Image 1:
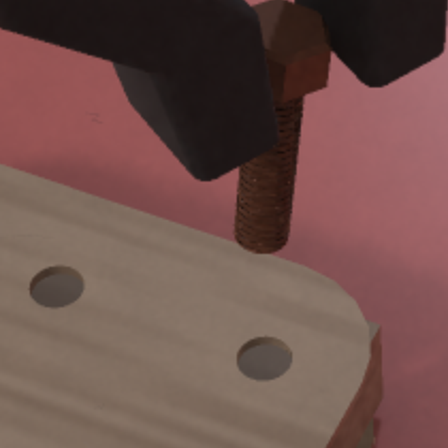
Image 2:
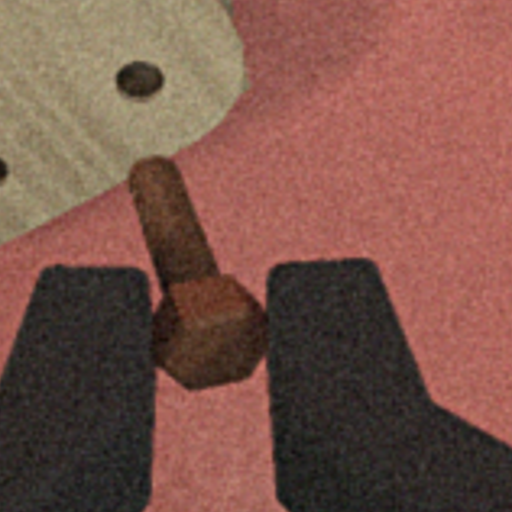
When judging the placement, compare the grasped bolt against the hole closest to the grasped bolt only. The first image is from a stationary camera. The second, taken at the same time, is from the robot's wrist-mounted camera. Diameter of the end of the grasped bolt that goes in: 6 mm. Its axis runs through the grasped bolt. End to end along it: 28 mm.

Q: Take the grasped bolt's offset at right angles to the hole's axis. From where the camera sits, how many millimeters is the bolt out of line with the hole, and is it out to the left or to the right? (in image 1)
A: 1.0 mm, to the right
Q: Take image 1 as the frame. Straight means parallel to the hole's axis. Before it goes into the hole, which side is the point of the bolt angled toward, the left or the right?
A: It's angled toward the left.
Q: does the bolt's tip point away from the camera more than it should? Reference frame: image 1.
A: no
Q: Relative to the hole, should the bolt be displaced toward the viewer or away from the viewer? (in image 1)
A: Toward the viewer
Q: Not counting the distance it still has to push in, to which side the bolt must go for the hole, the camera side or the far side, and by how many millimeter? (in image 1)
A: To the camera side, 0.9 mm.
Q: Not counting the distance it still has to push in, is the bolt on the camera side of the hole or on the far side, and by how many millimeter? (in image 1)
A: On the far side, 0.9 mm.
